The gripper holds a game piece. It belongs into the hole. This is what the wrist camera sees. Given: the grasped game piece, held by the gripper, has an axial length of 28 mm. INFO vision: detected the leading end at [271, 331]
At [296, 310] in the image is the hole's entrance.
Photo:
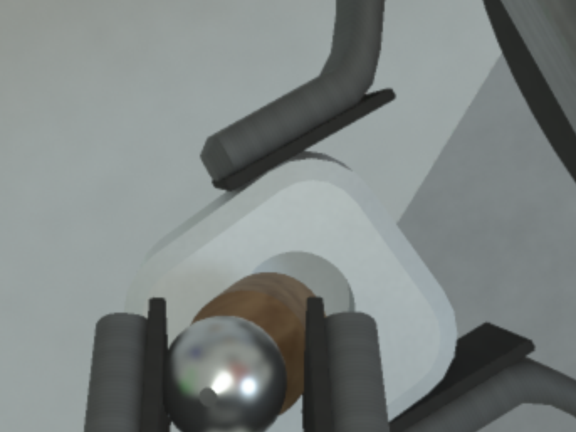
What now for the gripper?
Tilt the game piece's tail end 12° right, pivoting on its leading end. Move the game piece 3.0 mm right and 1.0 mm toward the top of the picture. Then slide it straight in.
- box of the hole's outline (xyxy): [237, 251, 355, 370]
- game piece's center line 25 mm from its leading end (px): [215, 389]
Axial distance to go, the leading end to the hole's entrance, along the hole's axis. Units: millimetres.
Unclear when looking along the axis: roughly 0 to 10 mm. A look from the side would settle it.
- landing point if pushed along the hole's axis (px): [269, 319]
